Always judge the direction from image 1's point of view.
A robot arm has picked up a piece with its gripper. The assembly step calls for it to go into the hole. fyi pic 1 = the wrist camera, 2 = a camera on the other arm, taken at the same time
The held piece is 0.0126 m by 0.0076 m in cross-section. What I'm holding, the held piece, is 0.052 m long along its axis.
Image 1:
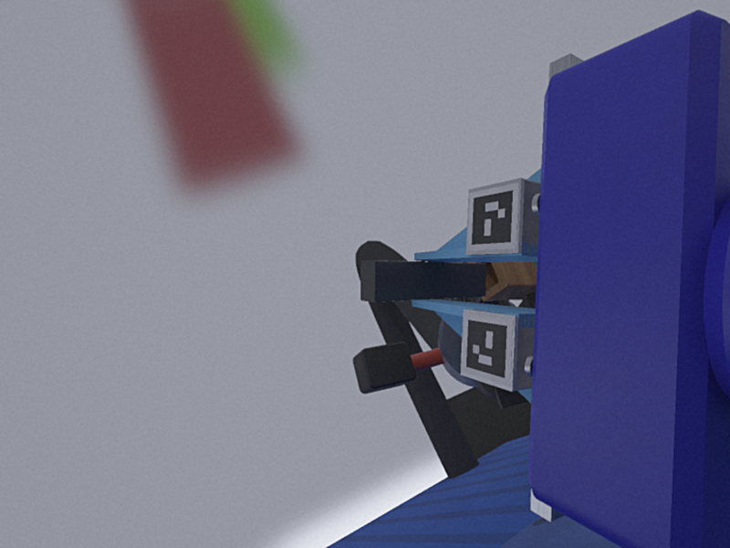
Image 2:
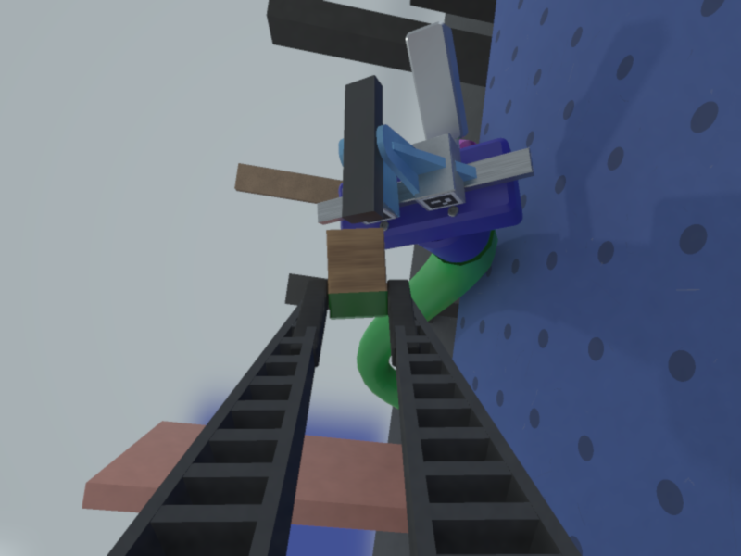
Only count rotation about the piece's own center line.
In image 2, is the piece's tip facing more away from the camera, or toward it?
toward
